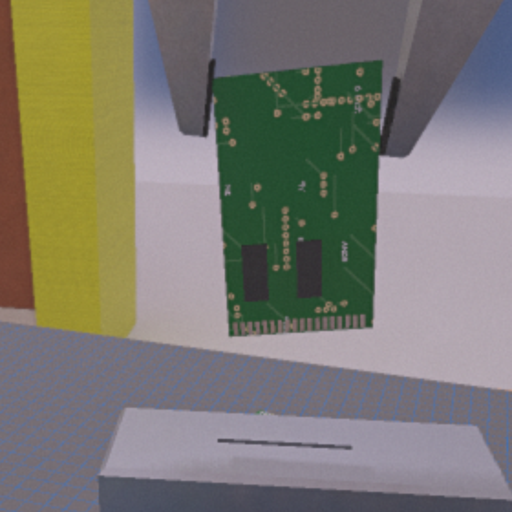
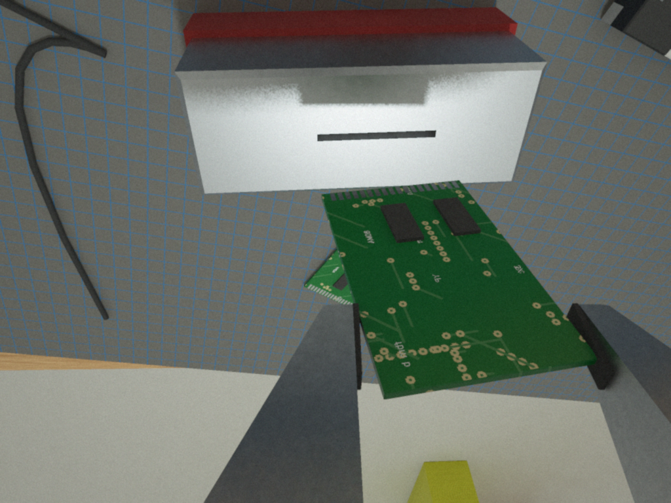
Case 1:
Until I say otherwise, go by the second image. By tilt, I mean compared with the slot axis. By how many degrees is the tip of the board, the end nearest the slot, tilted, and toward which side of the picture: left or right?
6.7° to the left

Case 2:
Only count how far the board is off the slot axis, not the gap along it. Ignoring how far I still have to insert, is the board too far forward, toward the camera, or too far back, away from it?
It's too far forward.

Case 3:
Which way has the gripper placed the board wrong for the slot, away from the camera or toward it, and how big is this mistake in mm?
Toward the camera, 2.1 mm.

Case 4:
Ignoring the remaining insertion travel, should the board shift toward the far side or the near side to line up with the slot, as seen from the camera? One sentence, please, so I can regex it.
It should shift toward the far side.
